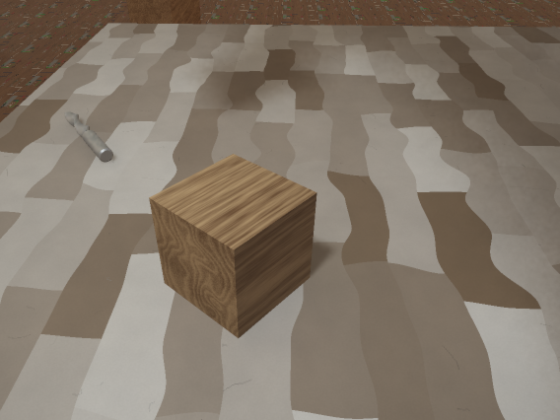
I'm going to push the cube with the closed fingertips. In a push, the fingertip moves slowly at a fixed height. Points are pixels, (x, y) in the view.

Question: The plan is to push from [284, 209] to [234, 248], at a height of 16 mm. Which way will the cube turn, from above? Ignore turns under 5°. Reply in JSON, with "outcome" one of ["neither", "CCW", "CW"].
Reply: {"outcome": "CCW"}
